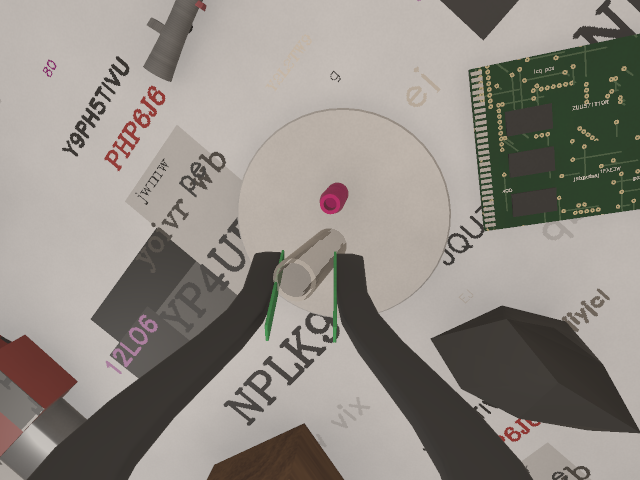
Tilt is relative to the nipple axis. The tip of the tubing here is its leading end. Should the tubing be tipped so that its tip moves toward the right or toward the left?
Its tip should move toward the left.
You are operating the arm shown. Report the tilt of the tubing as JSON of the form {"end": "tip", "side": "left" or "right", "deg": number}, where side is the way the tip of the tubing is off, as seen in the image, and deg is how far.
{"end": "tip", "side": "right", "deg": 7.5}
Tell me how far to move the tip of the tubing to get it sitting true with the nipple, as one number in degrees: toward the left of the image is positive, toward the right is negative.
7.5°
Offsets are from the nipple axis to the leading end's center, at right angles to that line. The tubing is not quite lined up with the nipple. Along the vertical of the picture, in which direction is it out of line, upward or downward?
Downward
